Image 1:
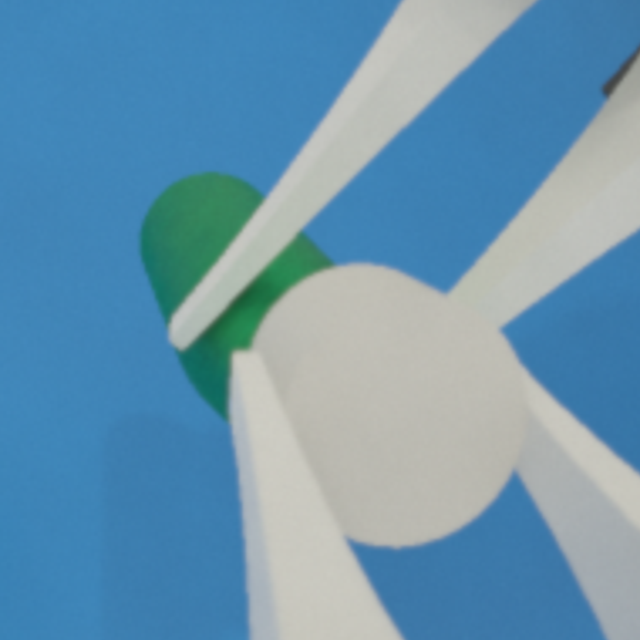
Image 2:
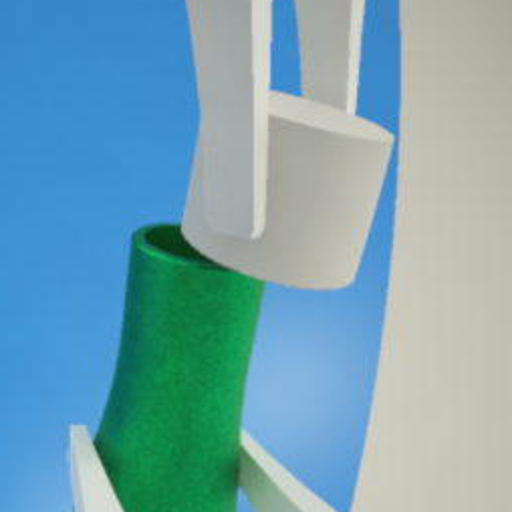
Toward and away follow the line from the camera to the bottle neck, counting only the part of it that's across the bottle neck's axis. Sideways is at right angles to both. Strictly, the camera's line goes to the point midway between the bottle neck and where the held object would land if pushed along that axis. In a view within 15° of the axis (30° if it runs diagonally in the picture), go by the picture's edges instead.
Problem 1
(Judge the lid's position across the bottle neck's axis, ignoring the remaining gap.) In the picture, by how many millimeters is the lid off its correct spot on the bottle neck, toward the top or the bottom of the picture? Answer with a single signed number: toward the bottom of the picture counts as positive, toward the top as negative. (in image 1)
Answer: -10 mm
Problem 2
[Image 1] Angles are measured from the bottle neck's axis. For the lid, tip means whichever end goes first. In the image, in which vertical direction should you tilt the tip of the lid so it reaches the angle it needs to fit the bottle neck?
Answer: Up
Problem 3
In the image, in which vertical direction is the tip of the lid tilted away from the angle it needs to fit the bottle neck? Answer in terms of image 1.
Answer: Down
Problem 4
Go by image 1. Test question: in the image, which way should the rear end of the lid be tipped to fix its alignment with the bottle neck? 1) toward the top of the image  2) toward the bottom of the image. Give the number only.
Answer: 2
